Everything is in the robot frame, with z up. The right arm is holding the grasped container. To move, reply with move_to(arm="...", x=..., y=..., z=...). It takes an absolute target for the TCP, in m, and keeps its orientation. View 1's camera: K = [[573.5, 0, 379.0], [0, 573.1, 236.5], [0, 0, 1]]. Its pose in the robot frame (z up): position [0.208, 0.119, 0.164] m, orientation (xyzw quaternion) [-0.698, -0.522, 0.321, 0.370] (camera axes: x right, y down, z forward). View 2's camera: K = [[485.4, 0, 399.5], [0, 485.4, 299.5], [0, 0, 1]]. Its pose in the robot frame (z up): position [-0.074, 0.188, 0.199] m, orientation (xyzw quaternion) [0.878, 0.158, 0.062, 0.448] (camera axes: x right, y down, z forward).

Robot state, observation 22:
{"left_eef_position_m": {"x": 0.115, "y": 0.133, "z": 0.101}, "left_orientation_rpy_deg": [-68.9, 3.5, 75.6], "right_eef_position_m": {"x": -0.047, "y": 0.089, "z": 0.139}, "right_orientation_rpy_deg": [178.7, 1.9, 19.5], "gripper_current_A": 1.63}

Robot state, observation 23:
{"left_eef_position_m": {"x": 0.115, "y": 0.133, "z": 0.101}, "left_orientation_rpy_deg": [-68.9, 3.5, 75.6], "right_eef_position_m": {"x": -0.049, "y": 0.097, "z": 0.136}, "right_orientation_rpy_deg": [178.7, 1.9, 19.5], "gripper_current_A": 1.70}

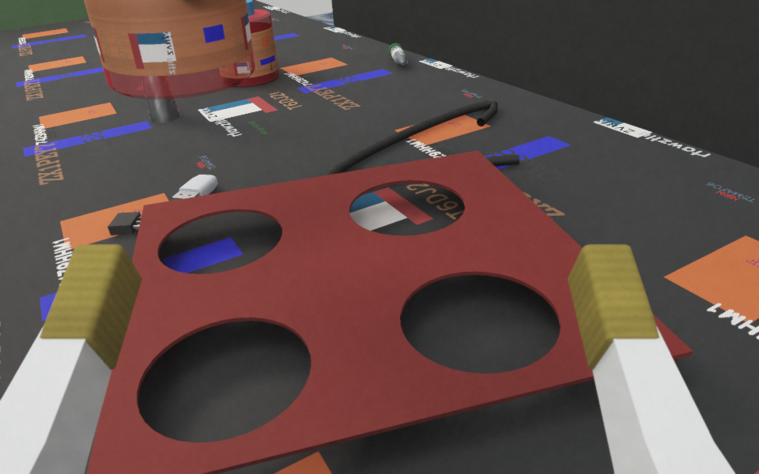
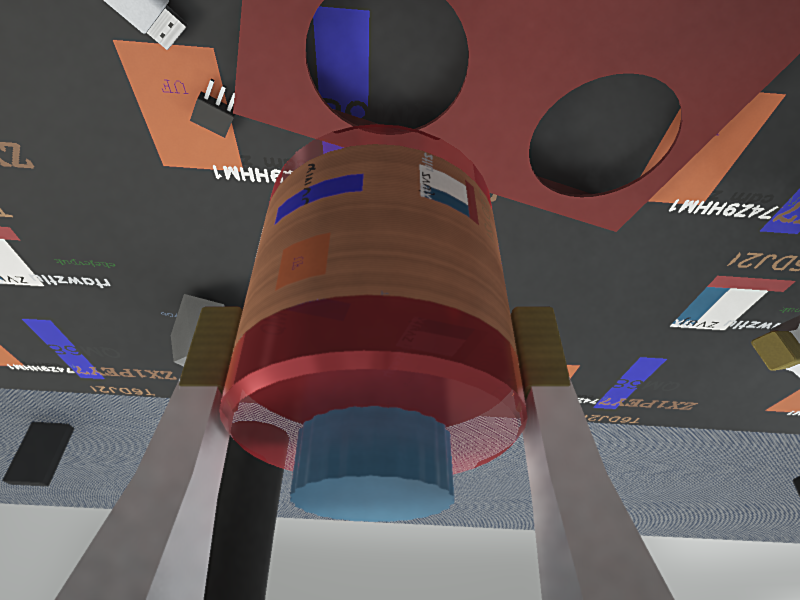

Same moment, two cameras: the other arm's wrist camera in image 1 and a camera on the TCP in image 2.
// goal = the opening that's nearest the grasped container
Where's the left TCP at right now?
{"x": 0.115, "y": 0.133, "z": 0.101}
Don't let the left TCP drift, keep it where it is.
move_to(arm="left", x=0.115, y=0.133, z=0.101)
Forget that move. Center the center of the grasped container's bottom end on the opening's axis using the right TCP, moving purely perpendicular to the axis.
move_to(arm="right", x=-0.051, y=0.096, z=0.136)
